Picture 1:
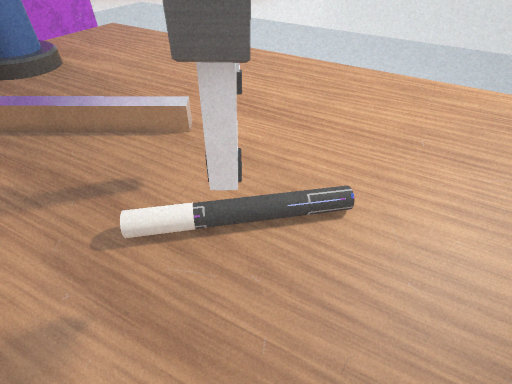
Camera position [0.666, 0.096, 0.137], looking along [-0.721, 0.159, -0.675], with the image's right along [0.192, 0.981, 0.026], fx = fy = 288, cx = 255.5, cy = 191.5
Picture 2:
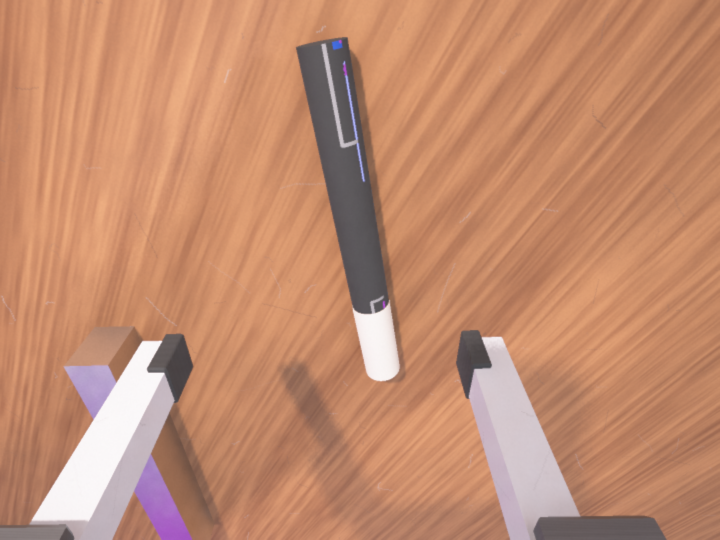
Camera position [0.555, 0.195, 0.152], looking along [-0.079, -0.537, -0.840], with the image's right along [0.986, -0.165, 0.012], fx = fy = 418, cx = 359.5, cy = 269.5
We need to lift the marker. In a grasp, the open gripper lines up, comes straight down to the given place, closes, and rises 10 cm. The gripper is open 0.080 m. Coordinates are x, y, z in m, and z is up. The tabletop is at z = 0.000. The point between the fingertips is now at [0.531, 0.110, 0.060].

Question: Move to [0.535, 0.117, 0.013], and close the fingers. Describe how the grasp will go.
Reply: It slips out as the fingers close.

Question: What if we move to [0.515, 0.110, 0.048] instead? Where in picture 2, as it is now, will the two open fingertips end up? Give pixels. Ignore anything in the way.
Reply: [153, 331] and [400, 328]

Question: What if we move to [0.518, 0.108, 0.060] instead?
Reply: [152, 361] and [416, 358]

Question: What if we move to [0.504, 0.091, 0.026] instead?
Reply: [171, 333] and [373, 331]
